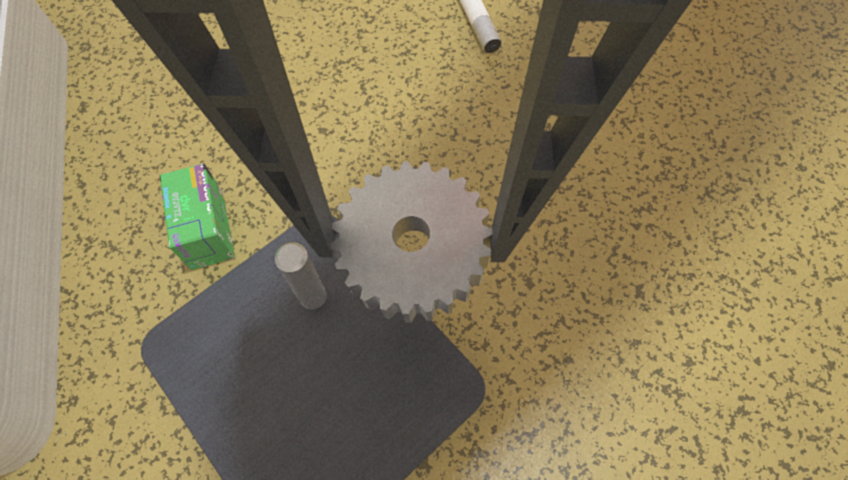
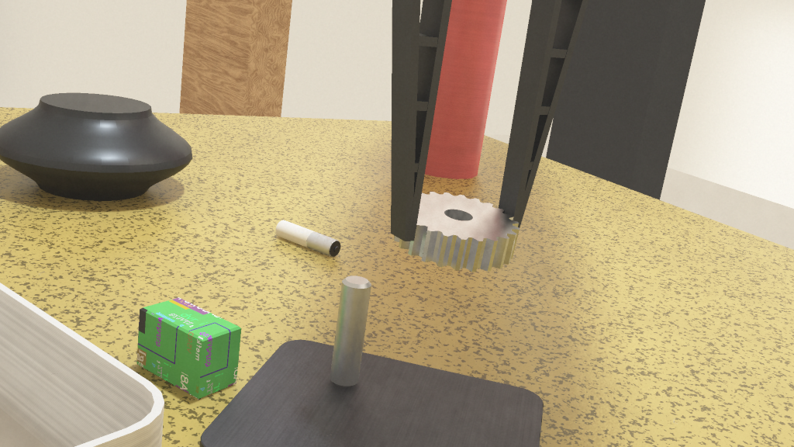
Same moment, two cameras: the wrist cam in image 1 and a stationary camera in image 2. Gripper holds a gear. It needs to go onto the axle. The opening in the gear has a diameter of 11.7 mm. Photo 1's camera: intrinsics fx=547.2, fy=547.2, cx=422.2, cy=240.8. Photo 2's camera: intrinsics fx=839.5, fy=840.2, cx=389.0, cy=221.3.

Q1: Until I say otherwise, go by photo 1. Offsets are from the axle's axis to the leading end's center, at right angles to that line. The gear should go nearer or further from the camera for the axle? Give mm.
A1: Further, 16 mm.
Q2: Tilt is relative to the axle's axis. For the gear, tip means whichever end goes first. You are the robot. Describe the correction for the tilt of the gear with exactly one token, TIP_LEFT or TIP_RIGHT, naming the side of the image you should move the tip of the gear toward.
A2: TIP_LEFT
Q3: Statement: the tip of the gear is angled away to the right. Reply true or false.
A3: true
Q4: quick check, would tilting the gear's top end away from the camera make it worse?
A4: no
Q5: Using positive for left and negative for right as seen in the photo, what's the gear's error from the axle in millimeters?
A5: -40 mm
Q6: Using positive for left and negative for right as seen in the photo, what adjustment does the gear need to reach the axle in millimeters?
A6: +40 mm
